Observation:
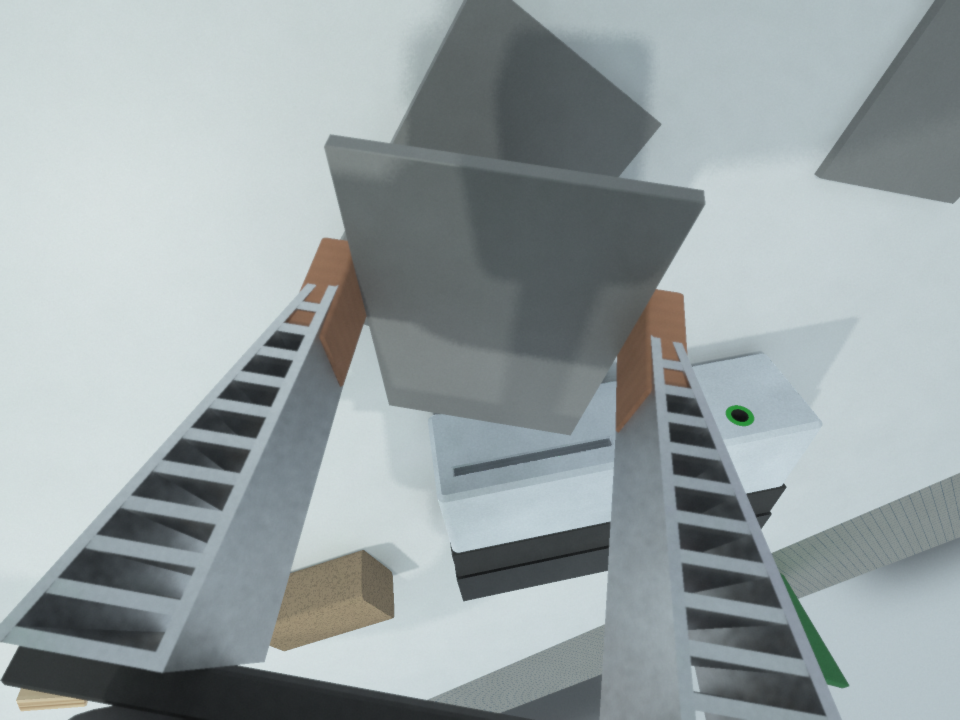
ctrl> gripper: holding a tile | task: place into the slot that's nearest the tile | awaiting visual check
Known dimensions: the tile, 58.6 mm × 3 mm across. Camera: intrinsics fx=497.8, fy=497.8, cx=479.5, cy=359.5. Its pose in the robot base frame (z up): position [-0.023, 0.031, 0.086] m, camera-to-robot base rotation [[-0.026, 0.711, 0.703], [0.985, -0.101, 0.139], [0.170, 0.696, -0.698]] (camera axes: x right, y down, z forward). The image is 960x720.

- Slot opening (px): x=533, y=456
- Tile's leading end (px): x=480, y=416
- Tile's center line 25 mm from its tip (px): x=484, y=380
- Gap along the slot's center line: 30.0 mm
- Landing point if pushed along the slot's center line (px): x=486, y=467
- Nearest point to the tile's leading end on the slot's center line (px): x=532, y=404

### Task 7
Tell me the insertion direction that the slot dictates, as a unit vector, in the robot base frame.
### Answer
[0.99, 0.11, 0.00]

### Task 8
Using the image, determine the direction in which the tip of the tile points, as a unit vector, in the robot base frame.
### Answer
[0.96, 0.02, -0.27]

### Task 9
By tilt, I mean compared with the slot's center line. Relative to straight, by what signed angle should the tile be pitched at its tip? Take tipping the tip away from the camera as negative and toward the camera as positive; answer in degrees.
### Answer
+15°

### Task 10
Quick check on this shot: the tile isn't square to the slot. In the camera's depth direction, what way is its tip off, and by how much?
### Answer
Away from the camera, 15°

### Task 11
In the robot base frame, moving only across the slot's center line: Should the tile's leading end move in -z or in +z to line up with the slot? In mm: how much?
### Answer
0.8 mm -z

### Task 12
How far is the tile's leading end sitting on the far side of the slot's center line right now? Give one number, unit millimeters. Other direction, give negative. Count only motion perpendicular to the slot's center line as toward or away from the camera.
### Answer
-3.4

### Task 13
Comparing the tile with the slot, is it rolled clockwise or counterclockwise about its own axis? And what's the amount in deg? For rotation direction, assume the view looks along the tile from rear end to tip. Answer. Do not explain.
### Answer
19 deg clockwise

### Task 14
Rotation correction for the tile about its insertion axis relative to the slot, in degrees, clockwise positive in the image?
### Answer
-19

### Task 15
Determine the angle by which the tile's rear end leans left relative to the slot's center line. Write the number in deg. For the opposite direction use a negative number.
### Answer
-7
